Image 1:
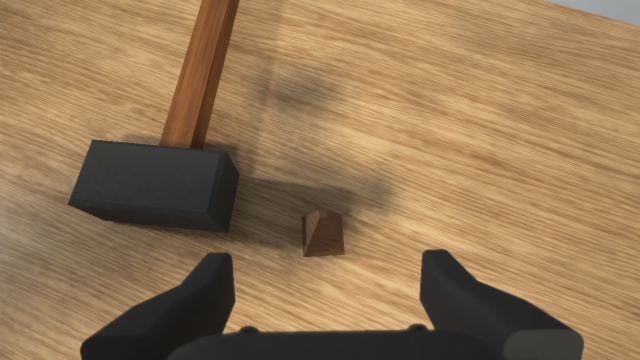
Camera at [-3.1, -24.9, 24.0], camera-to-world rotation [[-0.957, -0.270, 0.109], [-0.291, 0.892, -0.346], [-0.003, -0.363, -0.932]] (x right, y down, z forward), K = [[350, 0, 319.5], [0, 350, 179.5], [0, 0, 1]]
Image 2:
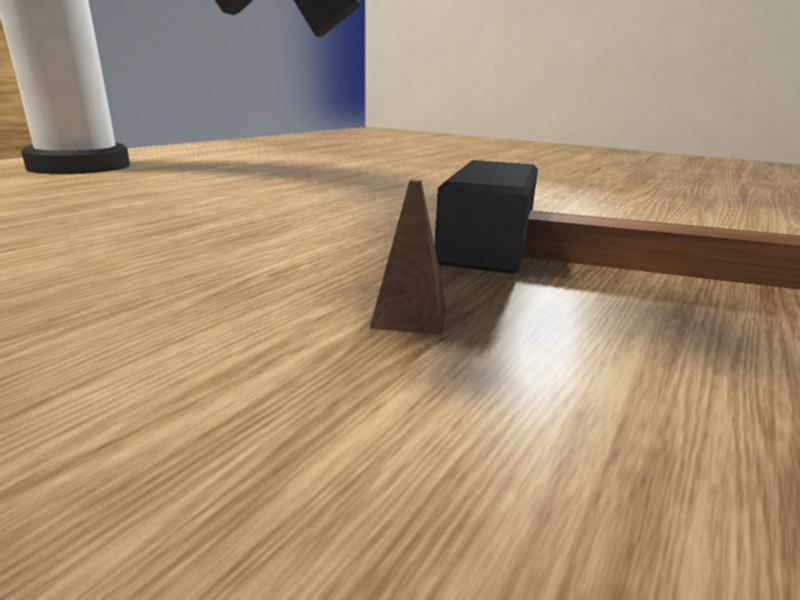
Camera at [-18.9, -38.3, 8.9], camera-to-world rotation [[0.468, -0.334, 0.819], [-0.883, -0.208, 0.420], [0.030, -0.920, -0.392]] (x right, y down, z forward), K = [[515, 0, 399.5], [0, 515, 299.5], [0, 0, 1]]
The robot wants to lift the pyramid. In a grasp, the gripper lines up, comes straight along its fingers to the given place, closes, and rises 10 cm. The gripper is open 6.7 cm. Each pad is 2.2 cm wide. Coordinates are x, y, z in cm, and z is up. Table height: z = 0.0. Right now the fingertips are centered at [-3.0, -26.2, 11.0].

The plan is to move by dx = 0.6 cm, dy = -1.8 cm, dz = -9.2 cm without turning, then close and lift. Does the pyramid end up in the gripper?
No.

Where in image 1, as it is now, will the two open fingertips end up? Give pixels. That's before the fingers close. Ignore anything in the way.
[270, 263] and [378, 262]

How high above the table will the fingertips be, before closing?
1.8 cm

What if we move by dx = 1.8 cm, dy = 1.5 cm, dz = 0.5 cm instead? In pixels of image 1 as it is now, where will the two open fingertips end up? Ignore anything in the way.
[163, 305] and [362, 302]

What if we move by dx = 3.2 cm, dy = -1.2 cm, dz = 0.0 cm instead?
[167, 224] and [343, 221]

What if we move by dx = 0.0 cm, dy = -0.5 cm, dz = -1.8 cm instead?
[248, 272] and [411, 270]

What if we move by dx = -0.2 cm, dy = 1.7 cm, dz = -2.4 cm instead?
[236, 327] and [401, 325]

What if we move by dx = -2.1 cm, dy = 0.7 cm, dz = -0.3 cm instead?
[284, 316] and [473, 314]

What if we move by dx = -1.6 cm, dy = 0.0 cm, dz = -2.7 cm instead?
[283, 297] and [441, 295]

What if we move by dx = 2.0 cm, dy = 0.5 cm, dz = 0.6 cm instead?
[169, 273] and [364, 271]
